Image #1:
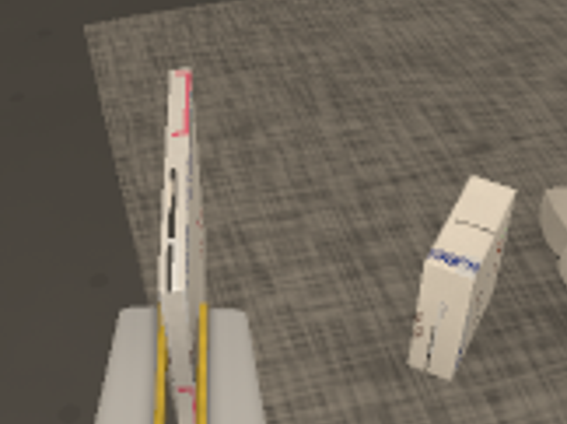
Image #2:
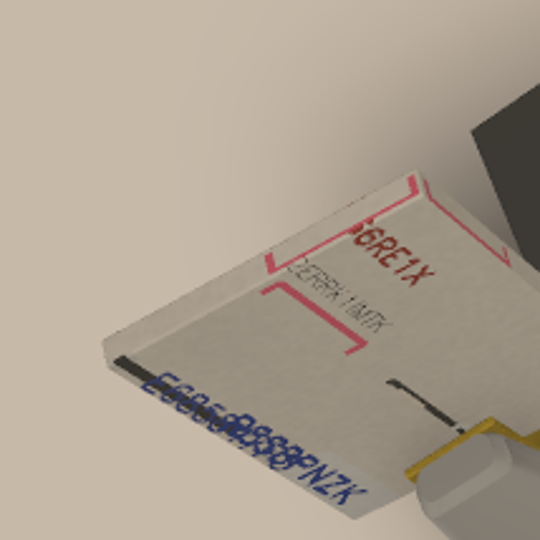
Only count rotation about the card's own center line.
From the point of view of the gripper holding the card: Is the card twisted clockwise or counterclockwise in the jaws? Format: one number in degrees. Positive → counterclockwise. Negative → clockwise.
5
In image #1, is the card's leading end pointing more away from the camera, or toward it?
Away
